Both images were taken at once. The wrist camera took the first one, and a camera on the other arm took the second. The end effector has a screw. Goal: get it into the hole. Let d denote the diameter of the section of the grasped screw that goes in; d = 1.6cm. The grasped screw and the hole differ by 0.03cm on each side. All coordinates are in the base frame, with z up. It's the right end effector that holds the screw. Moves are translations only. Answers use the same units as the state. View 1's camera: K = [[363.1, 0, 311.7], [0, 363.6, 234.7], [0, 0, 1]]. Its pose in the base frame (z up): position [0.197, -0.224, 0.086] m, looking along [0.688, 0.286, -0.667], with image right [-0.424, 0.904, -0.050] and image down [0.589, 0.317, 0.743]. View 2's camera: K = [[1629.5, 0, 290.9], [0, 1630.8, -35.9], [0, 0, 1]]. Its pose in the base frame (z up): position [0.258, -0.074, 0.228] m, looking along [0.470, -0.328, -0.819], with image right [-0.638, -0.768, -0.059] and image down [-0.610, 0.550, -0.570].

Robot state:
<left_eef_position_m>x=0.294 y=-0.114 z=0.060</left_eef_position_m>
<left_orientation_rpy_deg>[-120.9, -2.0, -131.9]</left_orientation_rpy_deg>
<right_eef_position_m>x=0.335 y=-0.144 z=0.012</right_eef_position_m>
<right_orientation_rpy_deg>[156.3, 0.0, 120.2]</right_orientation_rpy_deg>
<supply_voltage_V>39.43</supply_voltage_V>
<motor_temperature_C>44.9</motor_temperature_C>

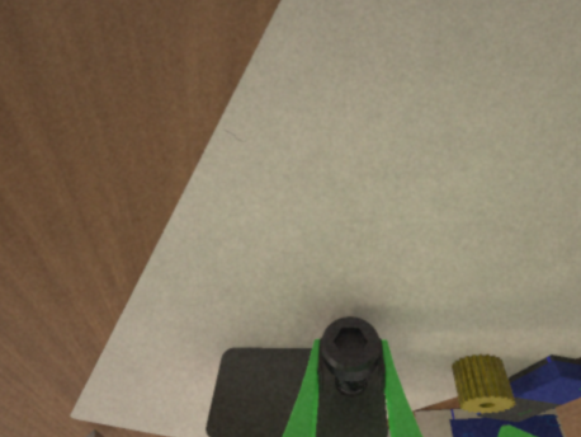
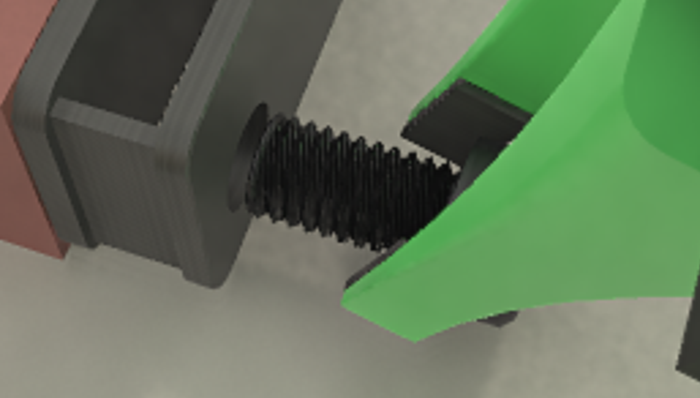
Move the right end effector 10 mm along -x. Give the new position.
x=0.325 y=-0.144 z=0.012
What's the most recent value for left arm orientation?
[-120.9, -2.0, -131.9]
